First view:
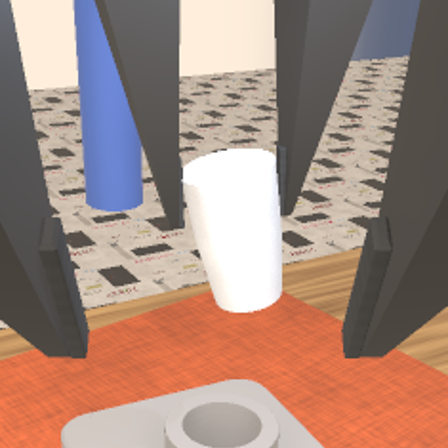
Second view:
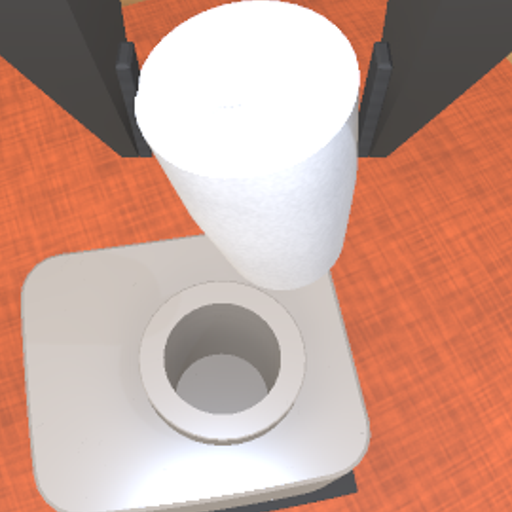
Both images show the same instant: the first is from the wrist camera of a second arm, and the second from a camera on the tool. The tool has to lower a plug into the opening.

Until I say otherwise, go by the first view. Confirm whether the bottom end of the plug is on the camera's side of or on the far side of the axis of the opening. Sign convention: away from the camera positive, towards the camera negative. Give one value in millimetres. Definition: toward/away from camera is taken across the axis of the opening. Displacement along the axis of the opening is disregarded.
+14.5
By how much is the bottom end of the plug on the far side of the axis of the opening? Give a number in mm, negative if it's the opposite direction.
+14.5
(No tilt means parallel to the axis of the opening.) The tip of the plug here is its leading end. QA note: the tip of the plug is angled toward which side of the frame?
Right
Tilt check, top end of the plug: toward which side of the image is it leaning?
Left
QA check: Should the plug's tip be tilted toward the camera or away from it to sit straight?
The tip should be tilted 4° toward the camera.
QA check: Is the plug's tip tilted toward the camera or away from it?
The tip is tilted 4° away from the camera.
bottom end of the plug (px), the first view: (248, 294)
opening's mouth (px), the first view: (222, 424)
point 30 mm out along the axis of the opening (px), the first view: (224, 351)
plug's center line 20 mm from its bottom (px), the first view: (239, 242)
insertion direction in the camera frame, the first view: [-0.03, 0.85, 0.52]
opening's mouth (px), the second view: (222, 357)
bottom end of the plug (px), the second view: (284, 233)
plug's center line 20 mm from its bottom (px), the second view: (270, 180)
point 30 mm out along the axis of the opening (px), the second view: (222, 316)
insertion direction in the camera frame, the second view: [-0.05, 0.53, 0.84]
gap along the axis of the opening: 44.5 mm
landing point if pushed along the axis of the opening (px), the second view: (268, 313)
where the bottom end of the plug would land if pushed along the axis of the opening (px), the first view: (242, 402)
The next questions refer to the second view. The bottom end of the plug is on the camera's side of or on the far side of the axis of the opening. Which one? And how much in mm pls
12.8 mm to the far side
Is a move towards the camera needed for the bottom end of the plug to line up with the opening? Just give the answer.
yes
